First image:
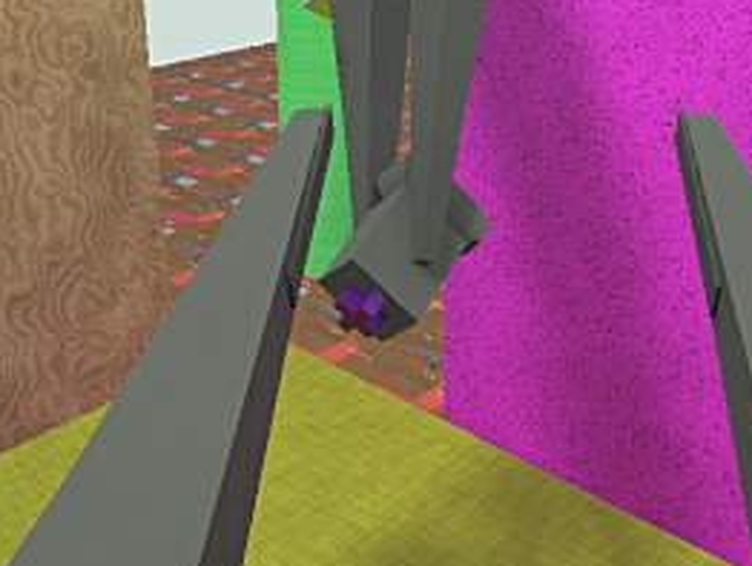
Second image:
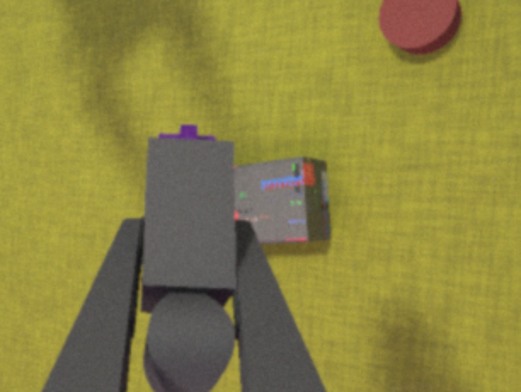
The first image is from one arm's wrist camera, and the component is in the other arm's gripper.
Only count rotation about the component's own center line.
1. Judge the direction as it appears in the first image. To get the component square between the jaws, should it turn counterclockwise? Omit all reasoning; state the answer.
no
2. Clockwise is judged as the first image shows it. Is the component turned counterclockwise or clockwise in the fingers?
counterclockwise
